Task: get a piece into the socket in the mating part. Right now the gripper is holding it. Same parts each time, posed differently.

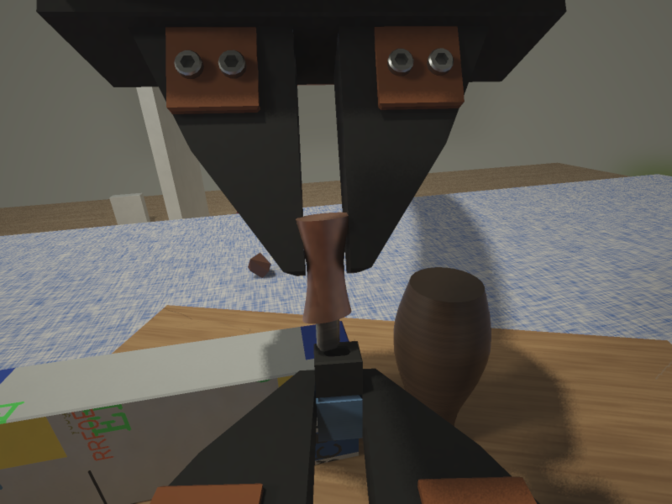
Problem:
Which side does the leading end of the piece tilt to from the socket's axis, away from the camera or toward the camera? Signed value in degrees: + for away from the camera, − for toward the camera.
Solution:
0
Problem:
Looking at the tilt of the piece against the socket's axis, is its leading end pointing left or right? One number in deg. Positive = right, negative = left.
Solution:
0
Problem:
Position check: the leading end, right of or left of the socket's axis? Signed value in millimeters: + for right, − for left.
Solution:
-1.9
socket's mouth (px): (337,351)

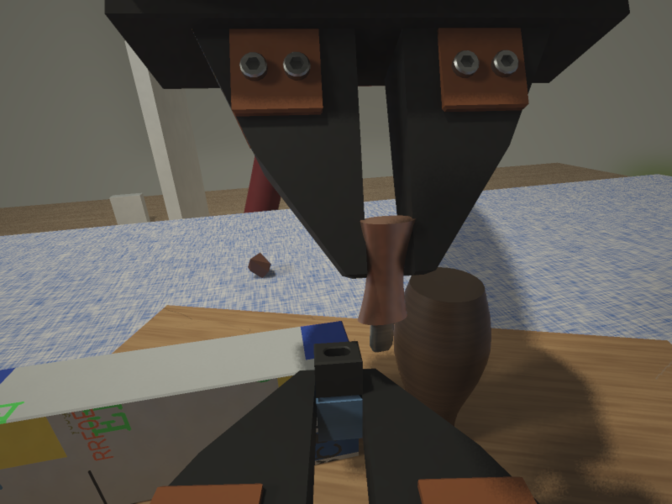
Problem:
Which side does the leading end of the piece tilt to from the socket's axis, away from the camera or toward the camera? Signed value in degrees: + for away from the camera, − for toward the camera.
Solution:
2
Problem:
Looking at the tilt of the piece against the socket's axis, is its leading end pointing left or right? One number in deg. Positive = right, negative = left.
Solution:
-1
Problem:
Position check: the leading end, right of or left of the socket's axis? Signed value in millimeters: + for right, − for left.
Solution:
9.9
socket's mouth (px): (337,351)

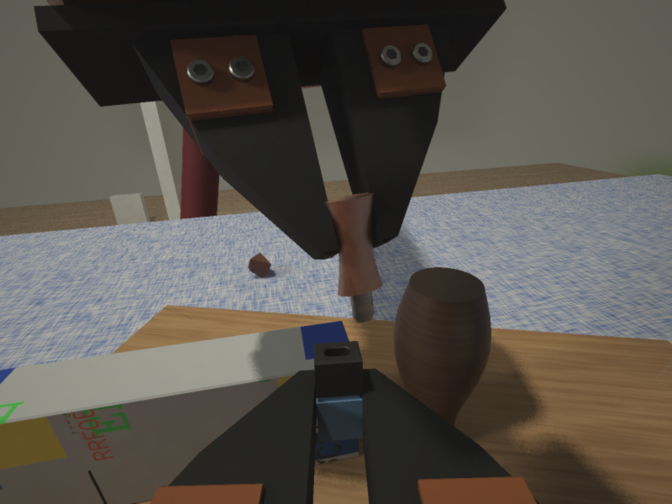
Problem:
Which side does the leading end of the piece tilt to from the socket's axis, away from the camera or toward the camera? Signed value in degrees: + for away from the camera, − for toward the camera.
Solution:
-1
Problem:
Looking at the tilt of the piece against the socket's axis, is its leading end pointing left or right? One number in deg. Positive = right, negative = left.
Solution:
6
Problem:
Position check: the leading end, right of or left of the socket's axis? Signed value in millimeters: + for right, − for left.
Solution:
6.4
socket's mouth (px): (337,351)

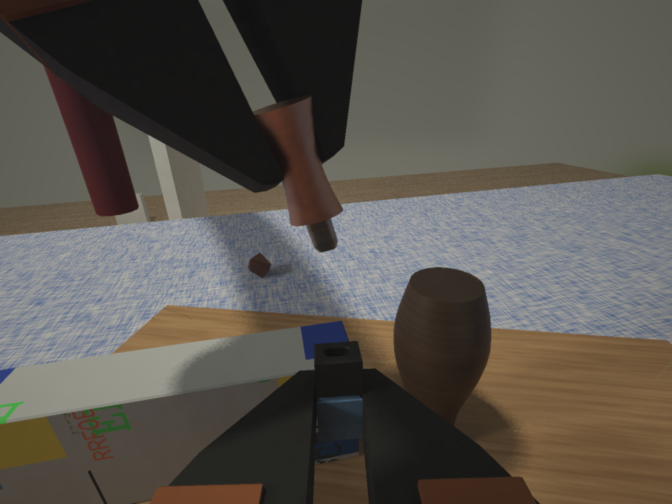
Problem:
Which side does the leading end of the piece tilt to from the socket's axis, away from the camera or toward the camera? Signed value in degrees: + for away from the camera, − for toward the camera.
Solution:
16
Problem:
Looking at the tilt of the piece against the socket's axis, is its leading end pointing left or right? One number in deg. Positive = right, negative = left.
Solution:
14
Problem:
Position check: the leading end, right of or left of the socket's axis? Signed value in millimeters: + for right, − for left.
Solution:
-1.5
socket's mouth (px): (337,351)
